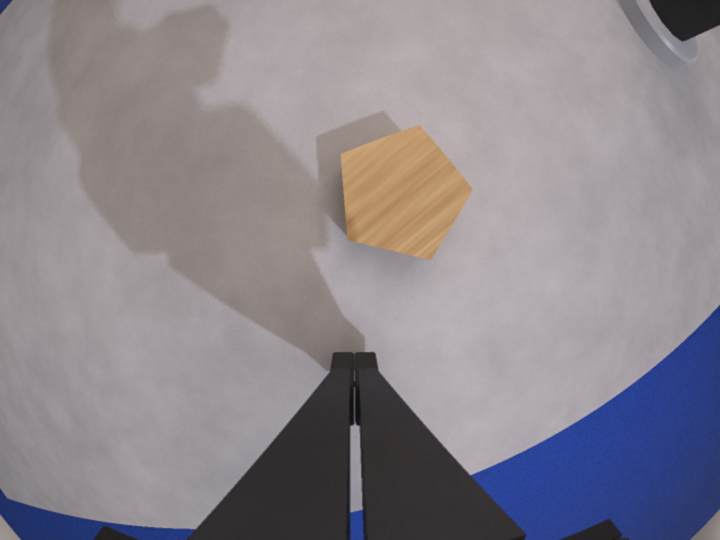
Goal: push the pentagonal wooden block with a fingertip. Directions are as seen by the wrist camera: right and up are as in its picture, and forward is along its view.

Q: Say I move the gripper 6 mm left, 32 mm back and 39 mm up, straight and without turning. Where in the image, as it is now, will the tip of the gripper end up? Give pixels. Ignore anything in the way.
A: (336, 291)

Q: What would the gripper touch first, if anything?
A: Nothing
